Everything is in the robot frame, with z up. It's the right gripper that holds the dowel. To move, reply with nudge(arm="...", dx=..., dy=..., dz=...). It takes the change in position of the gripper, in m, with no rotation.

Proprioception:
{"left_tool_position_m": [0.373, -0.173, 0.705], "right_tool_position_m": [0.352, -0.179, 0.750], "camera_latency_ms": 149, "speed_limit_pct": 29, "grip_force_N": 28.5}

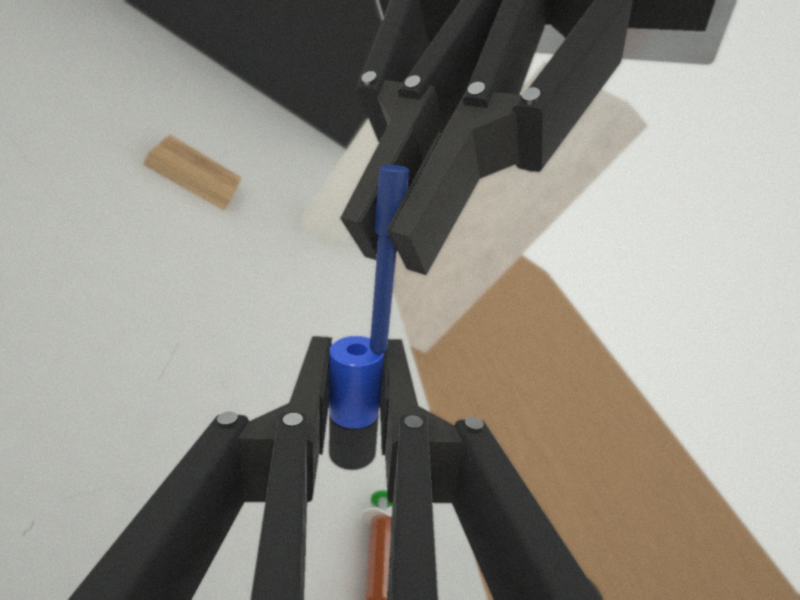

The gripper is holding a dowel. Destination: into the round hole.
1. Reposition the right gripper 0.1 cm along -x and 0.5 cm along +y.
nudge(arm="right", dx=-0.001, dy=0.005, dz=0.000)
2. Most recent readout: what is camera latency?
149 ms
